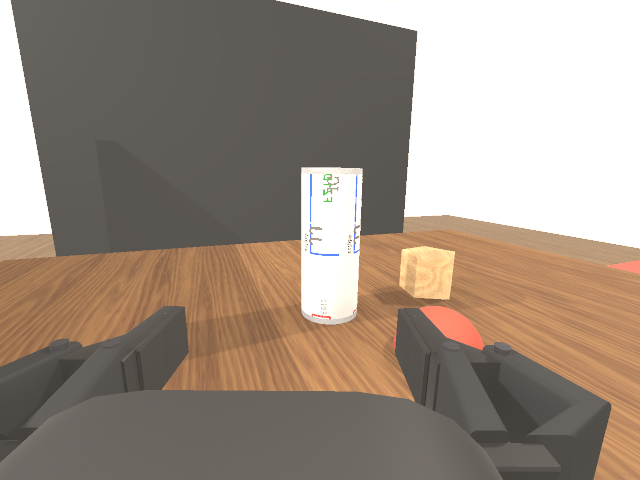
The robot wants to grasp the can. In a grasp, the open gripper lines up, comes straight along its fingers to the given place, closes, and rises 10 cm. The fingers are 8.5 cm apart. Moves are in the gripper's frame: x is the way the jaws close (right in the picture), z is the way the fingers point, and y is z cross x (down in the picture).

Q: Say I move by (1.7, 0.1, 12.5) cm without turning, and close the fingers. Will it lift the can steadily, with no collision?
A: No

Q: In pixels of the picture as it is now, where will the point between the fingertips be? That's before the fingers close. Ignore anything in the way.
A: (325, 253)

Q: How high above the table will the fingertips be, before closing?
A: 6.6 cm

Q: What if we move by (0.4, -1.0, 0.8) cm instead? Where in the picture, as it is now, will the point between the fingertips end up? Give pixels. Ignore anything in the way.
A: (302, 298)

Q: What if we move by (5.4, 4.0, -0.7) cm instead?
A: (421, 428)

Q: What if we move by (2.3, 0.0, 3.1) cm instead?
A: (342, 300)

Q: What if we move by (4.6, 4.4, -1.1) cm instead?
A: (405, 446)
